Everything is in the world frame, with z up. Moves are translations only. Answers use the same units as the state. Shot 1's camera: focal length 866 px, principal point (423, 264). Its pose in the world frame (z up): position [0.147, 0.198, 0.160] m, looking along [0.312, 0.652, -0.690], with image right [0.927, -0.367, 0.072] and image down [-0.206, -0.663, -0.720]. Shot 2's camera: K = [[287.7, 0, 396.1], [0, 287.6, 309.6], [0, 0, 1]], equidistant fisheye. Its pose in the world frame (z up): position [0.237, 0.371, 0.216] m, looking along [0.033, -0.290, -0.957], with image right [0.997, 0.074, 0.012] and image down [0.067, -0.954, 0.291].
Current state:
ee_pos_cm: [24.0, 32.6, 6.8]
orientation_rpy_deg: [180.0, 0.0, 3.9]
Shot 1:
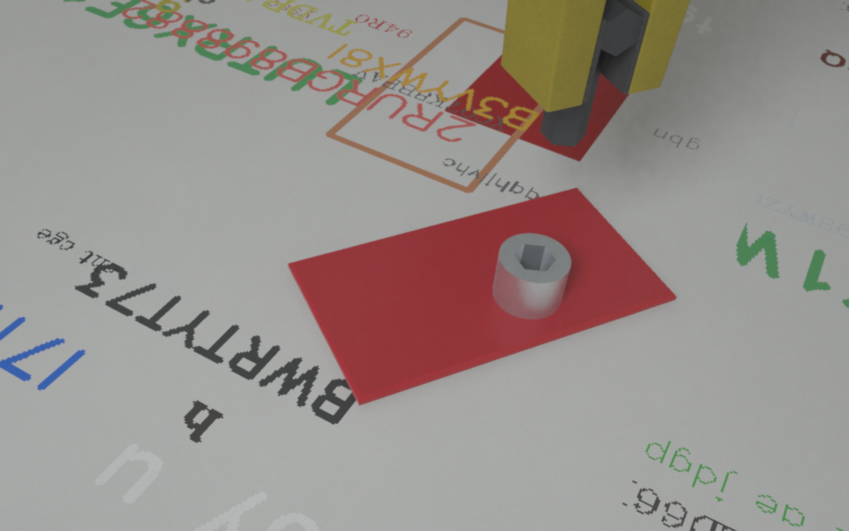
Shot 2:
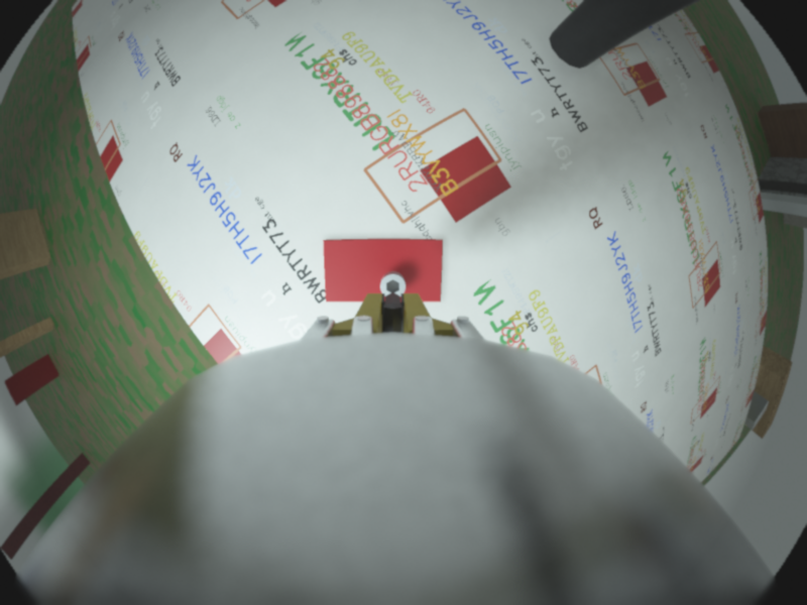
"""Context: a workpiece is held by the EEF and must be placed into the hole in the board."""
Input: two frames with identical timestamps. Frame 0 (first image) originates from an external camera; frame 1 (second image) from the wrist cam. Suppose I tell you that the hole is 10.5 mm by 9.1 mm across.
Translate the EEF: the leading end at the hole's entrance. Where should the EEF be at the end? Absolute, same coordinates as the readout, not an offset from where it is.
[24.0, 32.6, 3.2]
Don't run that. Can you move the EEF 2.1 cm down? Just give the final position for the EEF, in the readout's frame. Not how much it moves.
[24.0, 32.6, 4.7]
